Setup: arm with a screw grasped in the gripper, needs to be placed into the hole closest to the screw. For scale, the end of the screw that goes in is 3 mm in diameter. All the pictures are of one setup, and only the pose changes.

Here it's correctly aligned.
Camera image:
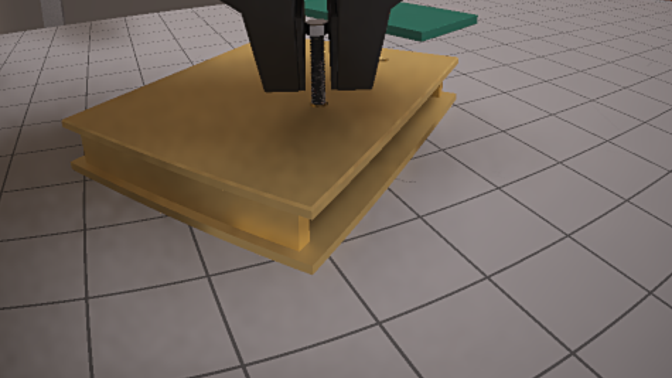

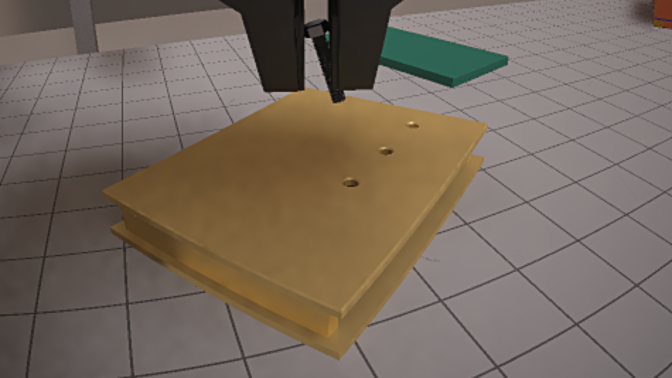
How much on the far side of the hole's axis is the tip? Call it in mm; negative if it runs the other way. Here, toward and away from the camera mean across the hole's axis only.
2.8
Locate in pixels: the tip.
(339, 100)
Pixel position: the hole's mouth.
(351, 182)
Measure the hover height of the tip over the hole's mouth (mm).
17.5 mm

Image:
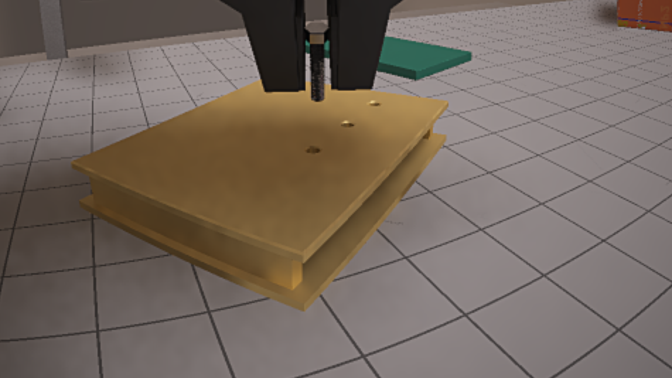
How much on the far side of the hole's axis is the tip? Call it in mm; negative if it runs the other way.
0.0
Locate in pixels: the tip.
(317, 97)
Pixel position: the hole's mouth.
(313, 149)
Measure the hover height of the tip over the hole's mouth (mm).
11.8 mm

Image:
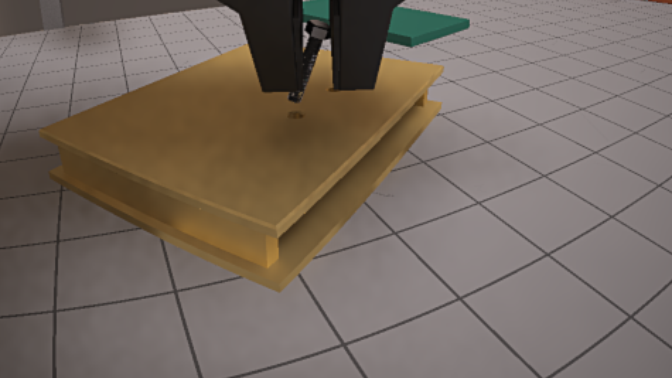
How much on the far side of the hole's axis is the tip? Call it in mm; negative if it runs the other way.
3.0
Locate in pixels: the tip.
(293, 100)
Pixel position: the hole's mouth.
(295, 114)
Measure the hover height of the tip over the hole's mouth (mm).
2.0 mm
